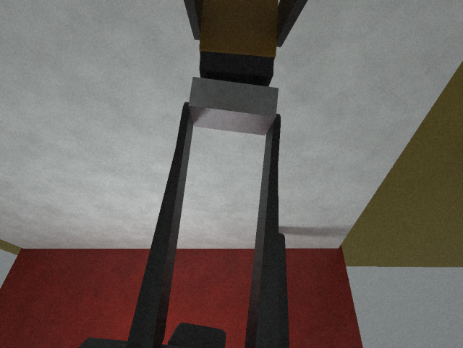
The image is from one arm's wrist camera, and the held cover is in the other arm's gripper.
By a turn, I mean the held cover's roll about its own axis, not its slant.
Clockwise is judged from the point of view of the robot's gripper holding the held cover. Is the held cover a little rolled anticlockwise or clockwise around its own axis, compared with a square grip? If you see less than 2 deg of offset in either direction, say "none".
none
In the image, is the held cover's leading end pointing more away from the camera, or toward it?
Away
